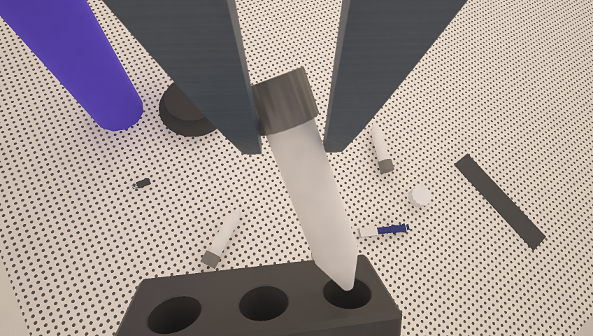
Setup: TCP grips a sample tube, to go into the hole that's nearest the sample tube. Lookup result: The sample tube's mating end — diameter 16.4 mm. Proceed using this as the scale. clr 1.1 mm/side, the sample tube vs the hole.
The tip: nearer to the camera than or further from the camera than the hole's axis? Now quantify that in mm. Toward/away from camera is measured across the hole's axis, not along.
nearer, 4.0 mm
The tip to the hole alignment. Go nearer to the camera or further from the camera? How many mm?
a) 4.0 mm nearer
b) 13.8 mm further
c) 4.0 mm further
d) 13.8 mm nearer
c
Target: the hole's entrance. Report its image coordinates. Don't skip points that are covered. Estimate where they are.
(346, 290)
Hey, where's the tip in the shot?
(348, 286)
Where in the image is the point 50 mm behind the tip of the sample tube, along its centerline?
(304, 166)
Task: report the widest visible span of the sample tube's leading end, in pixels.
11 px
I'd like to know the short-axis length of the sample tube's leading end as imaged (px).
7 px
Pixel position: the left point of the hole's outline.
(323, 288)
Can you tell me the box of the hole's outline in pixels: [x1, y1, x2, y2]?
[323, 275, 371, 307]
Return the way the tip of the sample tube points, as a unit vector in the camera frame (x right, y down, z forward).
[0.33, 0.90, 0.28]
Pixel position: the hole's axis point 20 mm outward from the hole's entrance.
(347, 246)
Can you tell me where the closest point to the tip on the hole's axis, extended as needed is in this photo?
(347, 279)
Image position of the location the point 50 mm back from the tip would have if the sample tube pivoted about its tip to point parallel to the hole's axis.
(351, 158)
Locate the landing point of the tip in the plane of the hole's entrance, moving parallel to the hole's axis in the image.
(347, 297)
